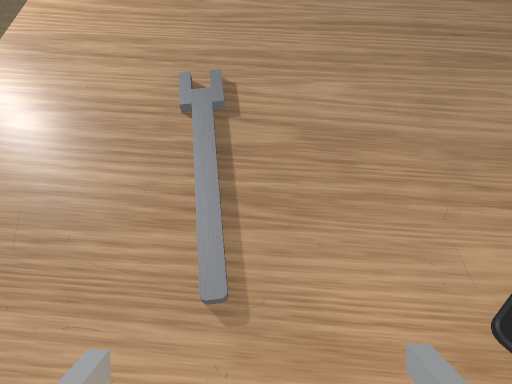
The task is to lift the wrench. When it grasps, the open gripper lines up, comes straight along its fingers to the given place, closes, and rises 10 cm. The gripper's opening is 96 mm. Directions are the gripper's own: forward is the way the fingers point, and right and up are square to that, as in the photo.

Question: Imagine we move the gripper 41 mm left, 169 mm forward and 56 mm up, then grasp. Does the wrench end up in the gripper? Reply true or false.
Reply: true
